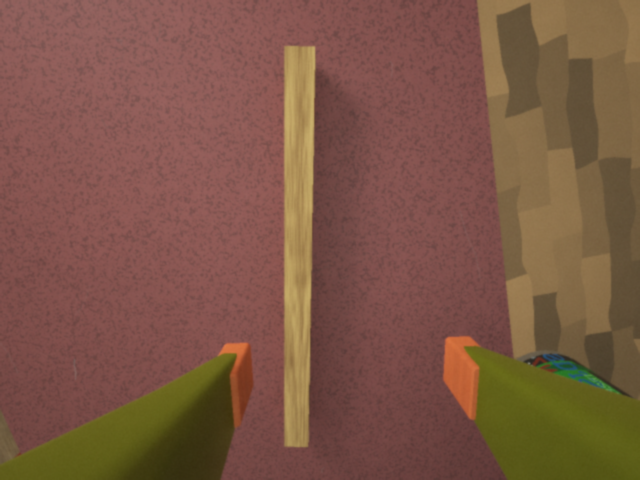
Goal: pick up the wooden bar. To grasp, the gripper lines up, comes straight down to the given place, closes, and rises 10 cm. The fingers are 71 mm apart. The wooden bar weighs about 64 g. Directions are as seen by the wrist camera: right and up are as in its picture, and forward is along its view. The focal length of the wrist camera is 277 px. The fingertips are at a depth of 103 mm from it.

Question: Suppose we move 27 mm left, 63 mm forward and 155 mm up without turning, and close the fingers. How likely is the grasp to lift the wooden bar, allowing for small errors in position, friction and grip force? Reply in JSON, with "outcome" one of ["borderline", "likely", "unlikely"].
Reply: {"outcome": "likely"}

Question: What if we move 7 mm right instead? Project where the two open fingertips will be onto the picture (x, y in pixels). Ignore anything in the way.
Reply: [271, 365] and [463, 359]

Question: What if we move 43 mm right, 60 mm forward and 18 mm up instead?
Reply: [350, 287] and [471, 284]

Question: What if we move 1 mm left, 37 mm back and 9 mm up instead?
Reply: [211, 399] and [511, 390]

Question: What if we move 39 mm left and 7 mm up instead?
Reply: [146, 345] and [338, 339]

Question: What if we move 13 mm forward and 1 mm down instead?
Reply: [260, 353] and [430, 348]

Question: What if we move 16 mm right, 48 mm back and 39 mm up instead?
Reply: [273, 279] and [630, 269]

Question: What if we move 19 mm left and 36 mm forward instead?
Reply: [231, 332] and [374, 328]

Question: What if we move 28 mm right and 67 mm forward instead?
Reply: [325, 315] and [441, 312]
